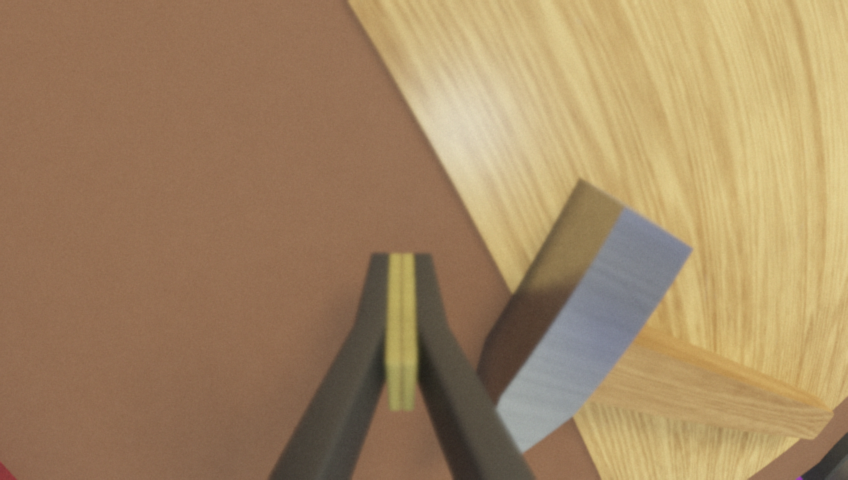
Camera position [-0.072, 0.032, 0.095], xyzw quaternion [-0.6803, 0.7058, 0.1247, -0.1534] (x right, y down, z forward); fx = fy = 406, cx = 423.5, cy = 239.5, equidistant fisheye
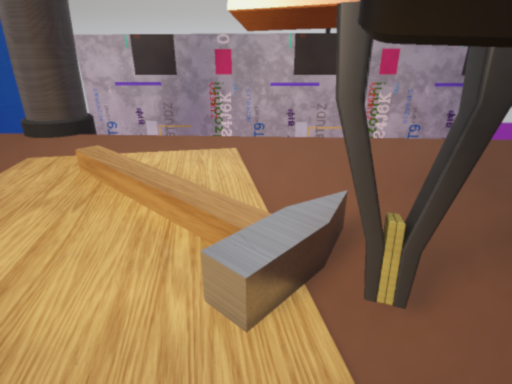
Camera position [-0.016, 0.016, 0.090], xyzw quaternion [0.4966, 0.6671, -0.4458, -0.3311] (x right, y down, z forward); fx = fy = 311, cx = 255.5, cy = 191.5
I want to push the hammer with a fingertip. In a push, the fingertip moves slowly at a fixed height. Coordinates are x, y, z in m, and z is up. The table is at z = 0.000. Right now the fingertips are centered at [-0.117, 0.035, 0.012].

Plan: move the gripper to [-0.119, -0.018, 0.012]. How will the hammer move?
It slides, and turns clockwise by about 15° (seen from above).

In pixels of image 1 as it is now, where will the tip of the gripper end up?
[610, 277]

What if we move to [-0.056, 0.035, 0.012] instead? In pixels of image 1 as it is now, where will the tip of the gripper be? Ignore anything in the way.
[388, 1]

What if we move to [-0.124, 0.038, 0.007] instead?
[390, 297]

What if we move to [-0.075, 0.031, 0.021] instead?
[409, 94]

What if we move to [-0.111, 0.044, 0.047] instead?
[335, 357]

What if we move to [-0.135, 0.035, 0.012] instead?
[405, 344]

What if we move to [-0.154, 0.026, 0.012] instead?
[438, 394]
